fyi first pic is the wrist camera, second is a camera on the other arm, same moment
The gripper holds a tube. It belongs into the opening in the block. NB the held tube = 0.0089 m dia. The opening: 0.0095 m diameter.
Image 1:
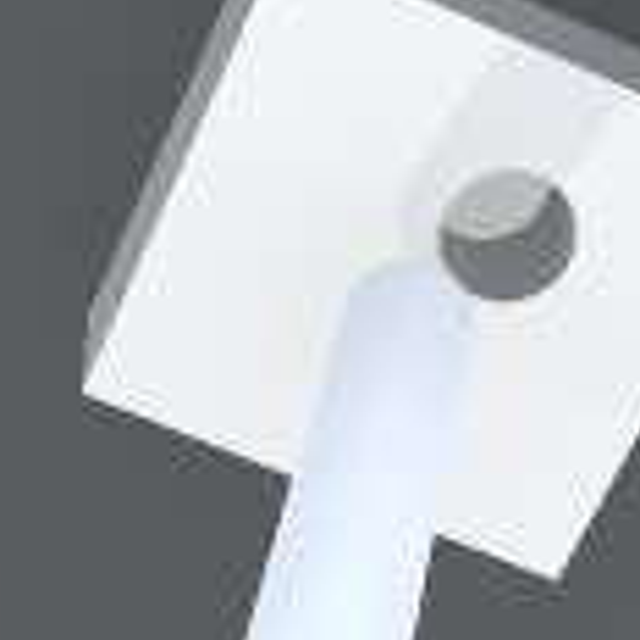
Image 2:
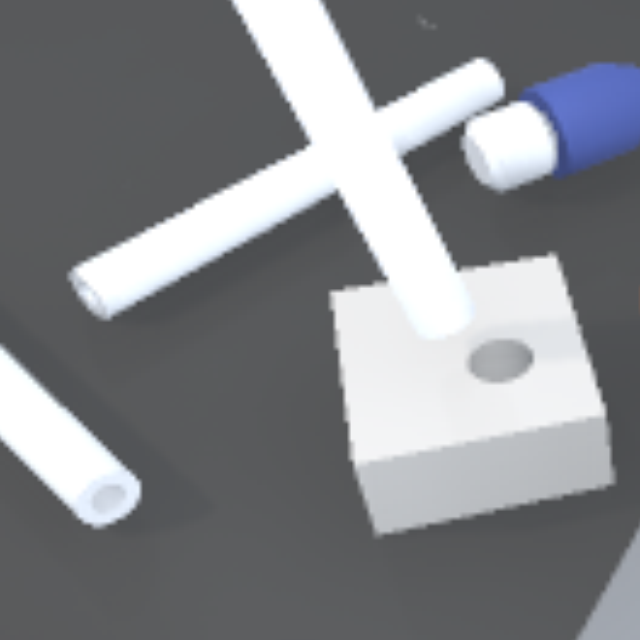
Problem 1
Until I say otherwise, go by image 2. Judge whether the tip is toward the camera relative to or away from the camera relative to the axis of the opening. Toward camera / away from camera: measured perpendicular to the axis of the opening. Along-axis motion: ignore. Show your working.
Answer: Image 2: tip at (445, 318), opening at (500, 360)
Image 1: tip at (408, 320), opening at (507, 237)
Let g be the gap along the axis, d the offset away from image 2's camera, and s the offset to the right in image 2
s ≈ -6.4 mm
In image 2 it looks 7.2 mm out along the axis: 0.74 g + 0.67 d + 0.01 s = 7.2
In image 1 it looks 2.8 mm out along the axis: 0.36 g - 0.67 d - 0.65 s = 2.8
Solving: g = 5.4 mm, d = 4.9 mm
Answer: Away
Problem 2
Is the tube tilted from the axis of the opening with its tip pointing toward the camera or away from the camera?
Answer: Toward
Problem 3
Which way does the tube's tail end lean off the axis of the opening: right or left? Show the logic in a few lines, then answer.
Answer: Tip at (445, 318)
30 mm back along its center line: (350, 138)
If it were straight, that would be at (405, 140)
The difference has a component of 54.6 px left
At about 8.14 px/mm, that's 54.6 / 8.14 = 6.7 mm
Its tail end leans asin(6.7 / 30) = 13° that way, so its tip points right
Answer: Left
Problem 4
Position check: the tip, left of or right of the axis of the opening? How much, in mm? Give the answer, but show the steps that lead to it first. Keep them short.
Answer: Tip at (445, 318), opening at (500, 360)
Gap along the axis ≈ 5.5 mm
Pushed straight in, it lands at (451, 346)
Its miss has a component of 45.0 px left
Scale that way ≈ 7.01 px/mm
Offset = 45.0 / 7.01 = 6.4 mm
Answer: Left, 6.4 mm
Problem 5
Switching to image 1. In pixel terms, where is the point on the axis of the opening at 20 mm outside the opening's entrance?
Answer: (547, 349)
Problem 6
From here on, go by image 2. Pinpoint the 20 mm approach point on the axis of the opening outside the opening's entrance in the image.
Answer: (479, 251)
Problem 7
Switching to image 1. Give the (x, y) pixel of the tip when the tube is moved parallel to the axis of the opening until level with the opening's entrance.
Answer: (401, 290)
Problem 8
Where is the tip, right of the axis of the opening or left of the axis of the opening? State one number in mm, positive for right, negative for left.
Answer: -7.9
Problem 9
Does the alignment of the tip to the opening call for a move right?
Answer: Yes
